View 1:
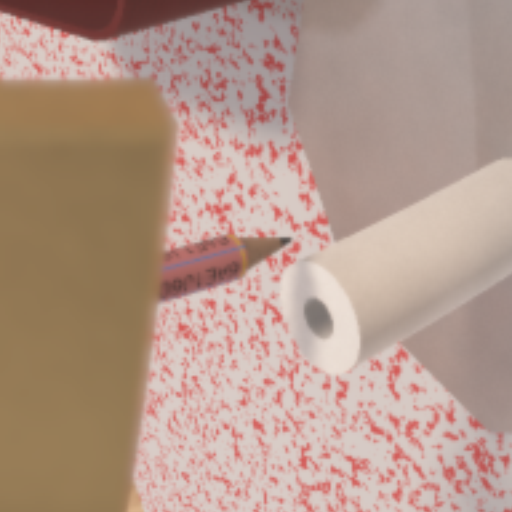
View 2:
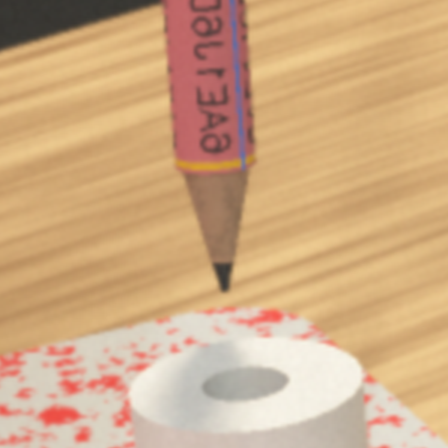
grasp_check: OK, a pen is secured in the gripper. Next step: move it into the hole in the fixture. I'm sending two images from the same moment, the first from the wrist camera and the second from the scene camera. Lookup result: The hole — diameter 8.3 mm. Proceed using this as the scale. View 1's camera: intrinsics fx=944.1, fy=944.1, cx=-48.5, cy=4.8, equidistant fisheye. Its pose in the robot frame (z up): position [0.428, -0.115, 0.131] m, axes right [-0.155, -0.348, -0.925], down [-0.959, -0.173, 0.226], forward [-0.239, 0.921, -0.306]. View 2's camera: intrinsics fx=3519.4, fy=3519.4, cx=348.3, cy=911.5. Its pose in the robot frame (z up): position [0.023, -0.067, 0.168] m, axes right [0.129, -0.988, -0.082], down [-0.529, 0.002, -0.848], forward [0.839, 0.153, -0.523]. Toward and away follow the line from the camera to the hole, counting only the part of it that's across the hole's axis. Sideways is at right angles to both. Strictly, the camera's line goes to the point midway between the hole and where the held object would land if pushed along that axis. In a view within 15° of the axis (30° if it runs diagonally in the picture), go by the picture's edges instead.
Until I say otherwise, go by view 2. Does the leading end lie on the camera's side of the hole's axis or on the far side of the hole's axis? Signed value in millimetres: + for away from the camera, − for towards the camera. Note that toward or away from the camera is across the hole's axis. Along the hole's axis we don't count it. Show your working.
View 2: leading end at (224,291), hole at (245,383)
View 1: leading end at (291,239), hole at (318,318)
Let g be the gap along the axis, d the offset away from view 2's camera, and s the offset to the right in view 2
s ≈ -1.1 mm
In view 2 it looks 9.1 mm out along the axis: 0.92 g + 0.39 d = 9.1
In view 1 it looks -14.6 mm across the axis (down is positive): -0.85 d + 0.52 s = -14.6
Solving: g = 2.9 mm, d = 16.5 mm
So: +16.5
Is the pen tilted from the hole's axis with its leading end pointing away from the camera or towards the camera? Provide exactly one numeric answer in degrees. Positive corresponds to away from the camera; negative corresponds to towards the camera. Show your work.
Leading end at (224,291)
20 mm back along its center line: (210,87)
If it were straight, that would be at (203,95)
The difference has a component of 8.3 px away from the camera
At about 3.36 px/mm, that's 8.3 / 3.36 = 2.5 mm
Its back end leans asin(2.5 / 20) = 7° that way, so its leading end points towards the camera
So: -7
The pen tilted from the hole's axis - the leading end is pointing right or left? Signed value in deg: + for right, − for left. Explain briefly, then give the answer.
Leading end at (224,291)
20 mm back along its center line: (210,87)
If it were straight, that would be at (203,95)
The difference has a component of 7.2 px right
At about 10.43 px/mm, that's 7.2 / 10.43 = 0.7 mm
Its back end leans asin(0.7 / 20) = 2° that way, so its leading end points left
So: -2
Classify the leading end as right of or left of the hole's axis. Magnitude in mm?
left, 1.1 mm
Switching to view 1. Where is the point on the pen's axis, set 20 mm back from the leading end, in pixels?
(197,267)
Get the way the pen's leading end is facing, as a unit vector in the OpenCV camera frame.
[0.93, -0.10, 0.34]
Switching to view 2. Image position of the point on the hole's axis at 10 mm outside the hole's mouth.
(235,284)
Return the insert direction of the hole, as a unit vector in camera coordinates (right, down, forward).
[0.08, 0.85, 0.52]
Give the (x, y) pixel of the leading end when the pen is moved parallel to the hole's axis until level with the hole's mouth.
(227,320)
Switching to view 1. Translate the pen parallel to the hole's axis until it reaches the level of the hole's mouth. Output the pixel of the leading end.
(304,233)
